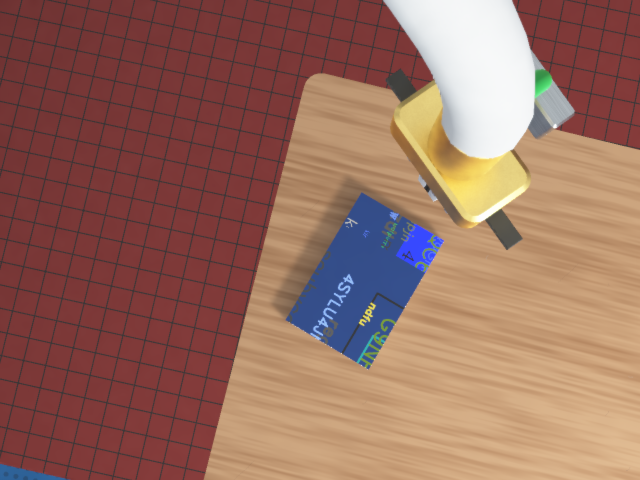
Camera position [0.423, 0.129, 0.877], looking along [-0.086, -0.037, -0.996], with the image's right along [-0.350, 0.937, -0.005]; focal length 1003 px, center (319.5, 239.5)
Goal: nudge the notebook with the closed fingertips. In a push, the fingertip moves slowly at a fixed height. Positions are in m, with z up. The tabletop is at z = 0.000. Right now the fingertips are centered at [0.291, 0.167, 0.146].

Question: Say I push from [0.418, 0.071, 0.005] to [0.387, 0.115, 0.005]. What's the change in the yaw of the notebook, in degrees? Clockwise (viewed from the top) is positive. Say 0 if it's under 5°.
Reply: -14
